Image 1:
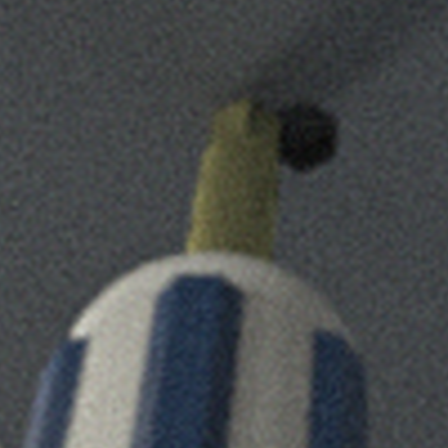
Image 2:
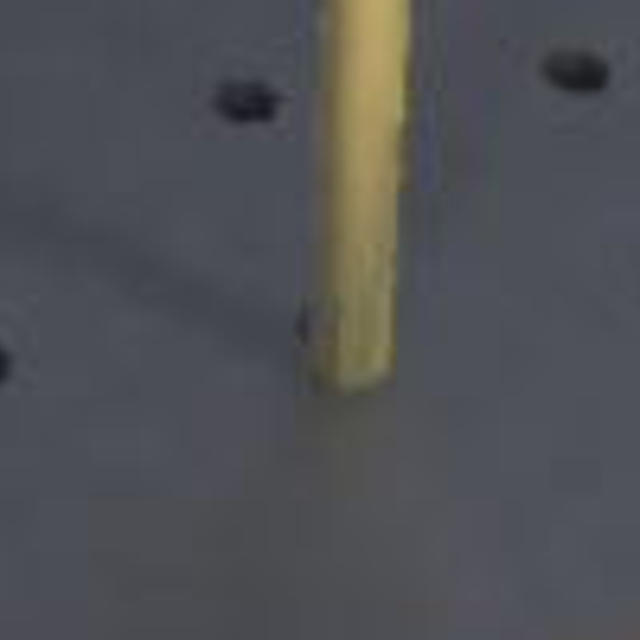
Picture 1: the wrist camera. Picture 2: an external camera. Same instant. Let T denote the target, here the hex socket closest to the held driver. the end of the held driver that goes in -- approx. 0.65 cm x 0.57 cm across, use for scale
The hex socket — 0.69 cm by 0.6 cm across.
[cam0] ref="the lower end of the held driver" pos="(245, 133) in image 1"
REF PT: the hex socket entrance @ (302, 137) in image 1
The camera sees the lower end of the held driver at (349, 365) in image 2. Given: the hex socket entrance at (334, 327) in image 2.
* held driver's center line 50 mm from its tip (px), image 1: (218, 348)
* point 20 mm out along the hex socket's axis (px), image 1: (294, 227)
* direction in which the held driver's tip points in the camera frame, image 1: [0.04, -0.39, 0.92]
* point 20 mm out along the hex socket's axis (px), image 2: (355, 141)
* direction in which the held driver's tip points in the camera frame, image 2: [0.05, 0.85, 0.53]
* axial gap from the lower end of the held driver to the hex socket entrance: 0.3 mm
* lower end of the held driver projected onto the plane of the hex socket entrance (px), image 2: (348, 368)
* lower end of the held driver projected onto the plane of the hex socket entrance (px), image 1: (245, 132)
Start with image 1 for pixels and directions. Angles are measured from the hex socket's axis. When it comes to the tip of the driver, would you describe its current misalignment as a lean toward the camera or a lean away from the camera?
Away
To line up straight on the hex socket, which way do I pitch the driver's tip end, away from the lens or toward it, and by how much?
Toward the lens, 3°
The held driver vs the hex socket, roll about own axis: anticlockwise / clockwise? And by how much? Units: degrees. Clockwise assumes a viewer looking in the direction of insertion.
clockwise, 2 degrees
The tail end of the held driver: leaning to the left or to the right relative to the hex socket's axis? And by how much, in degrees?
0 degrees
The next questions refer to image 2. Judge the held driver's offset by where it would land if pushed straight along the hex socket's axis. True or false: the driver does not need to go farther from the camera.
False
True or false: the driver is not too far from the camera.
True
